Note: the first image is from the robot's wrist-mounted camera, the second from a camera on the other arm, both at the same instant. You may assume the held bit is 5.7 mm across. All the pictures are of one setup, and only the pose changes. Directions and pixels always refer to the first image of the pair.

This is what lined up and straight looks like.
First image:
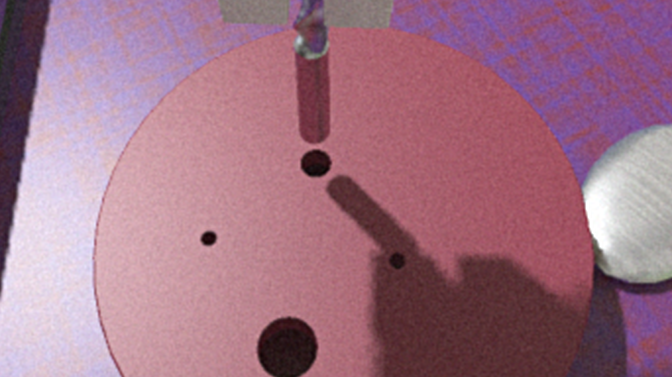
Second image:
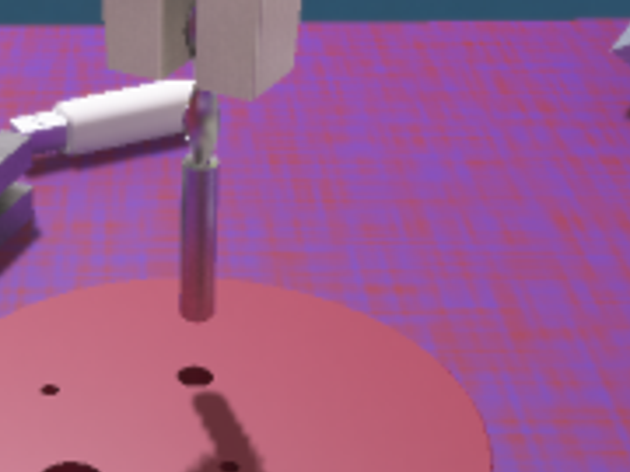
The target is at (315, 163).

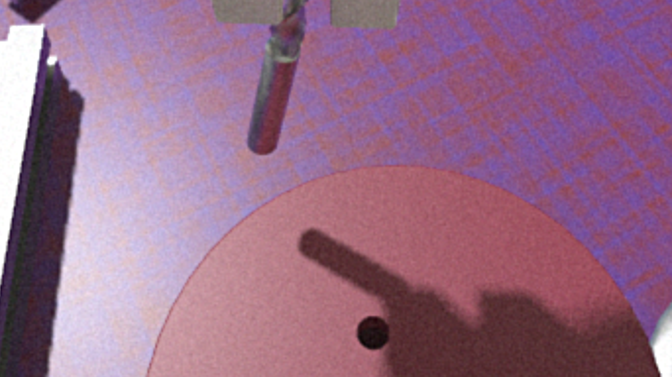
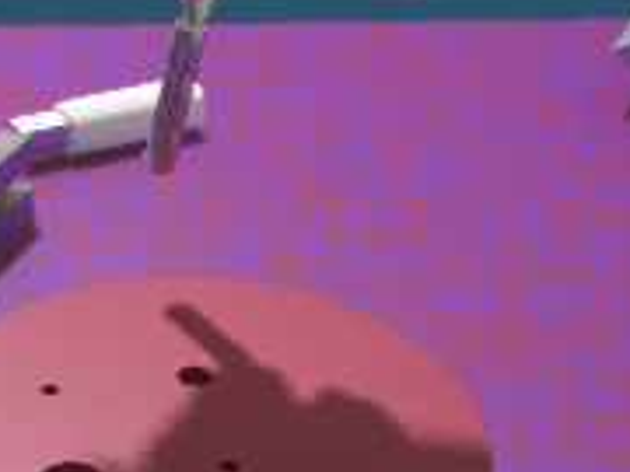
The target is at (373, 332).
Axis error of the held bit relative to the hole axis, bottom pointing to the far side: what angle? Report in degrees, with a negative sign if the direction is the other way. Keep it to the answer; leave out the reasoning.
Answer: -3
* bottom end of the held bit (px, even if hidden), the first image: (261, 143)
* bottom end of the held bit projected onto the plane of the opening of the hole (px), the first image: (268, 199)

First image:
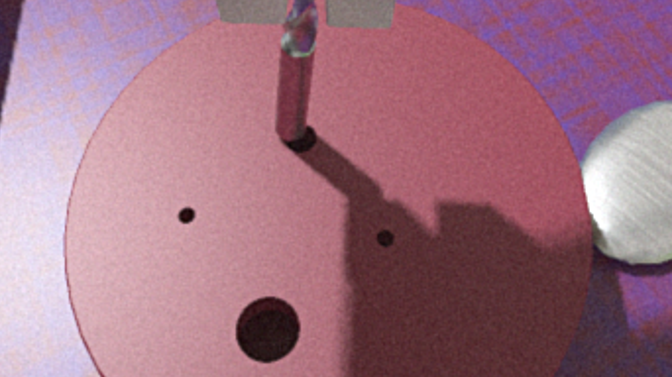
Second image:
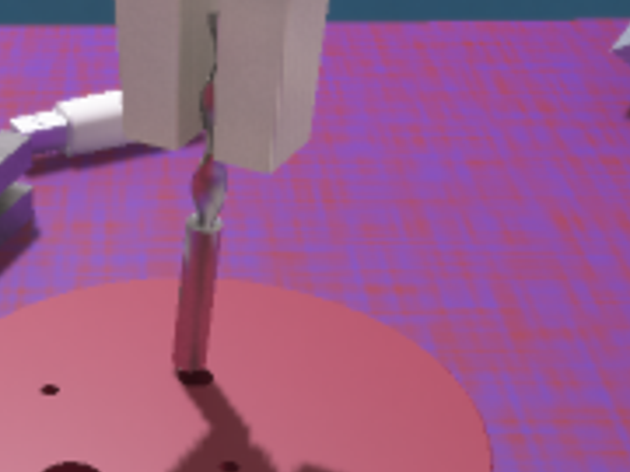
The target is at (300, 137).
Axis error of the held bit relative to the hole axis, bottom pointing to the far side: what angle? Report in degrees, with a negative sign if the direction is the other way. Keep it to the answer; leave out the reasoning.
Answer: 1
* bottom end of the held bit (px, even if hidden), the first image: (290, 128)
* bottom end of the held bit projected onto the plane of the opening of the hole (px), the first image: (290, 131)

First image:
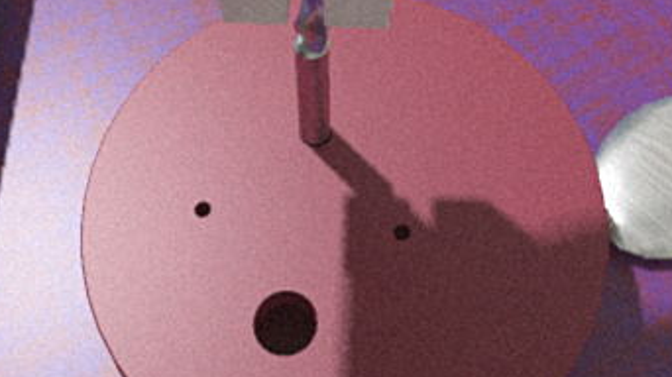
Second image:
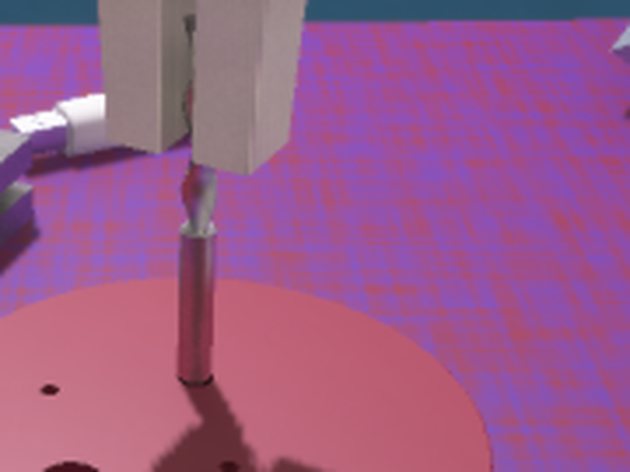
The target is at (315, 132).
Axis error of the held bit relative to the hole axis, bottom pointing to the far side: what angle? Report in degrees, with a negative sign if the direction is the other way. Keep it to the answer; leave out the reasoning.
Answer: 0
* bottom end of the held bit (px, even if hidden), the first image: (314, 131)
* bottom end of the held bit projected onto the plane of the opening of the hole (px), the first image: (314, 132)
